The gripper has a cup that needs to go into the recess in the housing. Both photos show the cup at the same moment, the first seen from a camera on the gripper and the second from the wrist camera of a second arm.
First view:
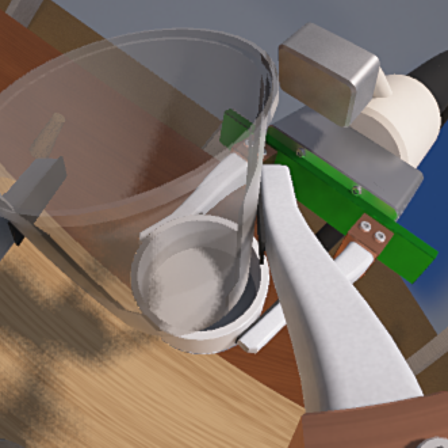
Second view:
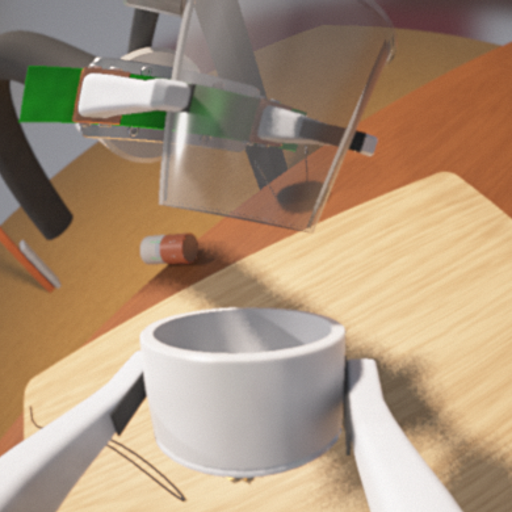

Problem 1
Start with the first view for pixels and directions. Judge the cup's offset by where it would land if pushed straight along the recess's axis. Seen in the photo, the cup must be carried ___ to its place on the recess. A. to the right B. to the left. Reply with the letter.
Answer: A
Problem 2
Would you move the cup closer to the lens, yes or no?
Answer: No
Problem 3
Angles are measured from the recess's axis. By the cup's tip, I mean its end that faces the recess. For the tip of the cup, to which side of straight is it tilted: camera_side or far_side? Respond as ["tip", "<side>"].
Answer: ["tip", "camera_side"]
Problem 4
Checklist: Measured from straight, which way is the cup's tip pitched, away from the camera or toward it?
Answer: The tip is pitched 11° toward the camera.
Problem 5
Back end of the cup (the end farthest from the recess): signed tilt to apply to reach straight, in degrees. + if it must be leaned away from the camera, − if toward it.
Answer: -11°
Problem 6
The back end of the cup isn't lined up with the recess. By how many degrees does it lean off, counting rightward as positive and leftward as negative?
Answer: -5°
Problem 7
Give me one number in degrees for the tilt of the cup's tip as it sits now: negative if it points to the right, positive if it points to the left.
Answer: -5°
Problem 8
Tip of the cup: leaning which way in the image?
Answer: Right
